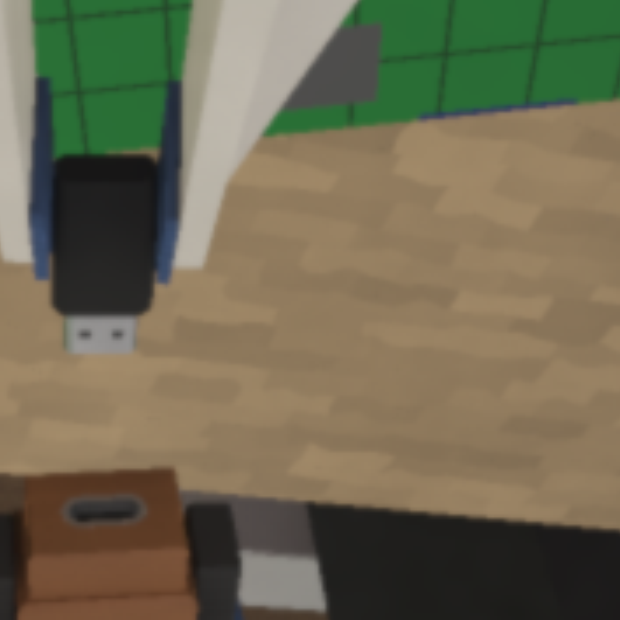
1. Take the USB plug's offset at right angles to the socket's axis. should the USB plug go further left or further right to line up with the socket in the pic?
further right
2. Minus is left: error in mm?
-1.2 mm
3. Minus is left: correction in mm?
1.2 mm
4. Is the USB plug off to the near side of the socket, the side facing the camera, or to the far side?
far
